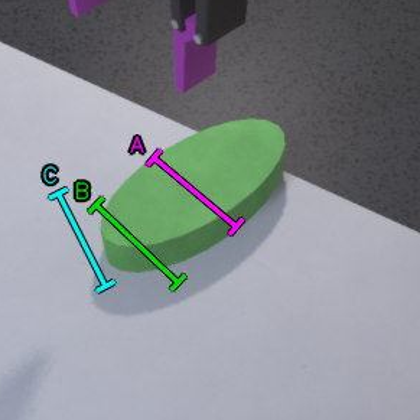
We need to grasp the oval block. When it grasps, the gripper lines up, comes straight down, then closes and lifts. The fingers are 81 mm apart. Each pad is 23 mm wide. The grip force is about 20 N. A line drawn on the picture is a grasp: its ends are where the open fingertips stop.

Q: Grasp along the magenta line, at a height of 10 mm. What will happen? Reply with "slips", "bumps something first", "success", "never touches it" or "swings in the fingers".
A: success
